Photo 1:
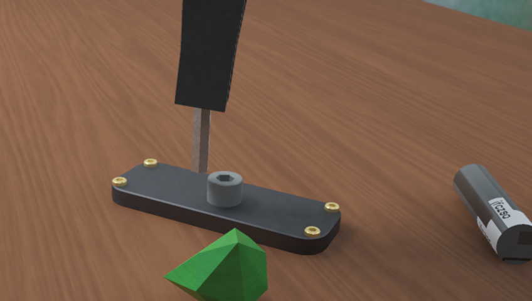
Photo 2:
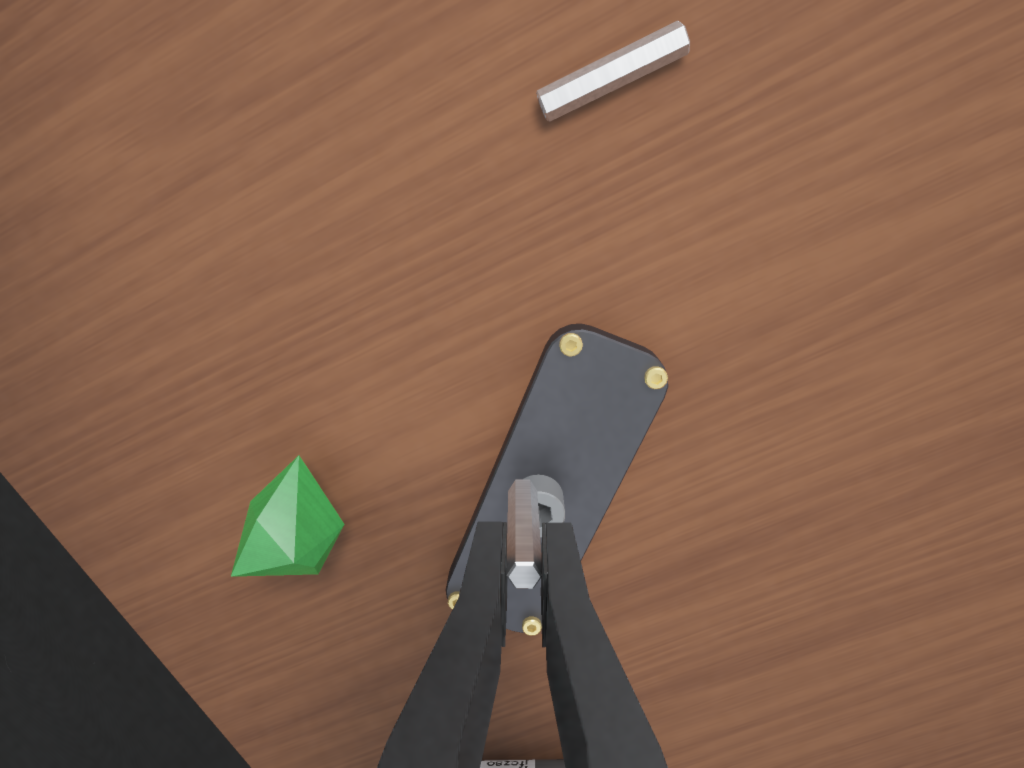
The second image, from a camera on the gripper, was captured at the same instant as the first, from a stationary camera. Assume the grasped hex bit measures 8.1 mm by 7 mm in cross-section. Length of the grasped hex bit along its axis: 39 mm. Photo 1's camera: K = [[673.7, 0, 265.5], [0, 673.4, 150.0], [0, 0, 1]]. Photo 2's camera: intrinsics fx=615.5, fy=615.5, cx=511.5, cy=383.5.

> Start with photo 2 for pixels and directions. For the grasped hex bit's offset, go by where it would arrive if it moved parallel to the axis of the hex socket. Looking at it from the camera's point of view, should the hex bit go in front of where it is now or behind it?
behind
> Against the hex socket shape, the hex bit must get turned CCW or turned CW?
CW
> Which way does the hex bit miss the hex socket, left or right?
left
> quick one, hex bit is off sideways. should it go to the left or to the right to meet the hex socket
to the right
